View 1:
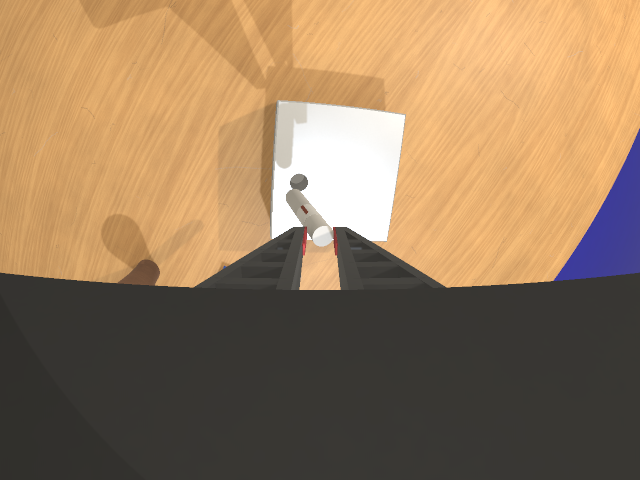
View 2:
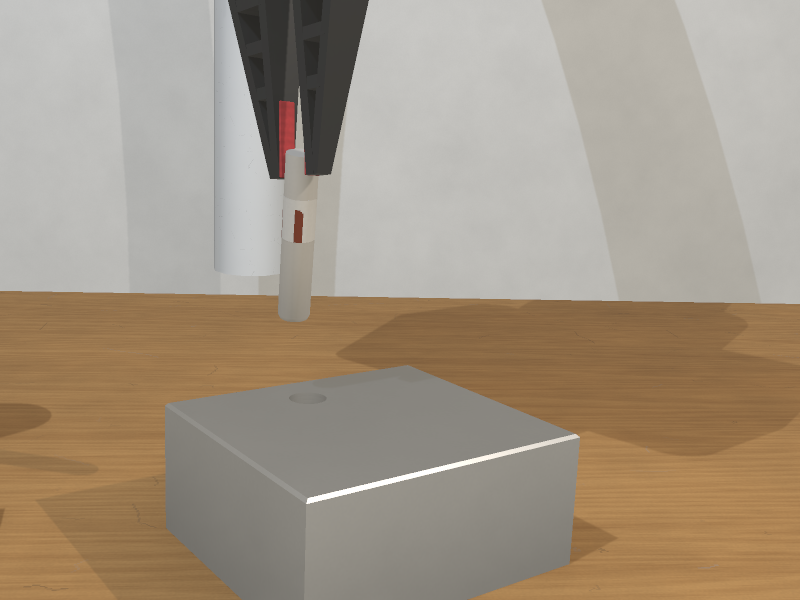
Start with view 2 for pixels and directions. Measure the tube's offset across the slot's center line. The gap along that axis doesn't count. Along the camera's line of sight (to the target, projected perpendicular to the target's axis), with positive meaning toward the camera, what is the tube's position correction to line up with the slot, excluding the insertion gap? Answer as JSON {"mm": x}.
{"mm": 3}
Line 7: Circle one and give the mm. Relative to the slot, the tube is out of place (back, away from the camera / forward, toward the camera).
Back, away from the camera, 3 mm
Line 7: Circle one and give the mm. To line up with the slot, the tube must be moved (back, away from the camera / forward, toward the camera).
Forward, toward the camera, 3 mm
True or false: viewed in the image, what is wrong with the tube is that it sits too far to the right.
False
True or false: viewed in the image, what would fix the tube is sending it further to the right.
True
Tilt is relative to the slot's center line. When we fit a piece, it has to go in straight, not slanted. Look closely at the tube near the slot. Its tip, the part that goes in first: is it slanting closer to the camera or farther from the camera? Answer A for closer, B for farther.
B
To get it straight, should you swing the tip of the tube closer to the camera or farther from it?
closer
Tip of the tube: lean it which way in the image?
Right
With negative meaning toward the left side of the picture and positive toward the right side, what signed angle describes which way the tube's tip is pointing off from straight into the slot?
-2°
